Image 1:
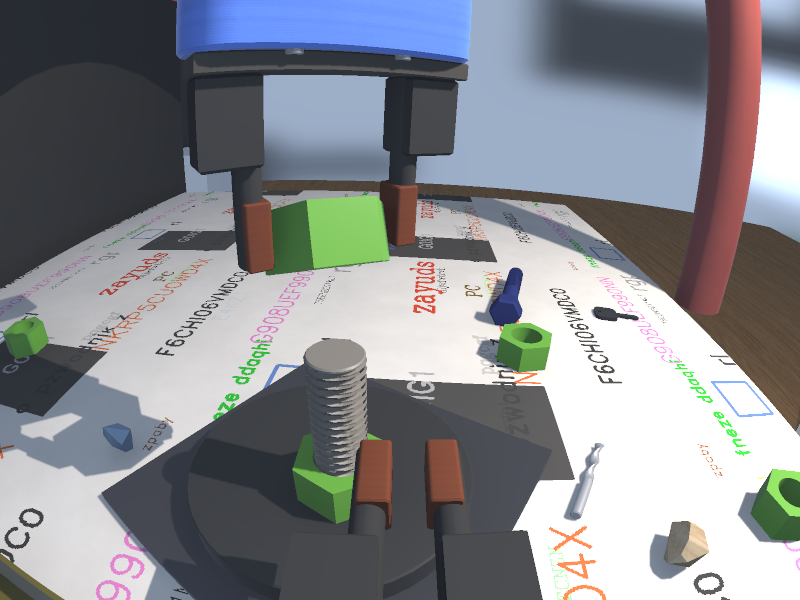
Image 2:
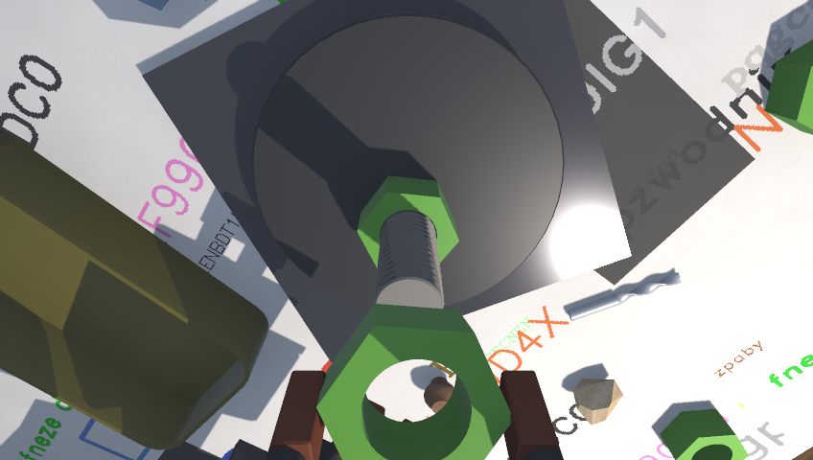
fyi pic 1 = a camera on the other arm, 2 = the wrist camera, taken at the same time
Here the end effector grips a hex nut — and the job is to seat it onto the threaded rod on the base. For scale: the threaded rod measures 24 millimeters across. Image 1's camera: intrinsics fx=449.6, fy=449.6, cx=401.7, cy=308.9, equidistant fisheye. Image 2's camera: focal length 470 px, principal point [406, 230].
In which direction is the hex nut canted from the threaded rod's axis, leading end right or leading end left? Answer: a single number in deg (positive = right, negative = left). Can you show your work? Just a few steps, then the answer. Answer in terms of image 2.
Leading end at [409, 377]
20 mm back along its center line: [416, 412]
If it were straight, that would be at [410, 440]
The difference has a component of 6.5 px right
At about 4.43 px/mm, that's 6.5 / 4.43 = 1.5 mm
Its rear end leans asin(1.5 / 20) = 4° that way, so its leading end points left
Answer: -4
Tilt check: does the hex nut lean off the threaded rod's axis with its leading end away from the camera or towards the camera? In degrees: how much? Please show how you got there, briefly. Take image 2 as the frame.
If it were straight, the hex nut would be seen about 43° from end-on
It's seen about 23° from end-on
Its rear end leans 43 - 23 = 20° towards the camera, so its leading end points away from the camera
Answer: Away, 20 deg
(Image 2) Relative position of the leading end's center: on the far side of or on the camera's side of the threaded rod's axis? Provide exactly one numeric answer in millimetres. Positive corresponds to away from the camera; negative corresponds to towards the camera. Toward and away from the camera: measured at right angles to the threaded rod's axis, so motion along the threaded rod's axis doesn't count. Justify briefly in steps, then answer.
Image 2: leading end at [409, 377], threaded rod at [408, 307]
Image 1: leading end at [330, 267], threaded rod at [334, 353]
Let g be the gap along the axis, d the offset away from image 2's camera, and s the offset to the right in image 2
s ≈ 0.0 mm
In image 2 it looks 18.3 mm out along the axis: 0.58 g + 0.82 d = 18.3
In image 1 it looks 28.7 mm out along the axis: 0.85 g - 0.47 d + 0.22 s = 28.7
Solving: g = 33.1 mm, d = -1.1 mm
Answer: -1.1
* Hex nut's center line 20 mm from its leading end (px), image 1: [324, 209]
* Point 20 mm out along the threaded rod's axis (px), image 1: [332, 304]
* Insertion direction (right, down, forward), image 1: [-0.03, 0.90, 0.44]
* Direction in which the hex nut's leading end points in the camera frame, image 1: [0.11, 0.99, 0.11]
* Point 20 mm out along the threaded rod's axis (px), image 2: [409, 347]
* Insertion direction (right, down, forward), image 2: [0.00, -0.44, 0.90]
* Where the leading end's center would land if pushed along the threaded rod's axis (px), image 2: [409, 305]
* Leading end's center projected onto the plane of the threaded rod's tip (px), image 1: [333, 352]
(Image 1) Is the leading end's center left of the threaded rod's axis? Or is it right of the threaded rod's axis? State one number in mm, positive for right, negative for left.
-0.4
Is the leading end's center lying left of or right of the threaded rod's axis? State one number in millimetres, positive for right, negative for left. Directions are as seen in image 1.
-0.4
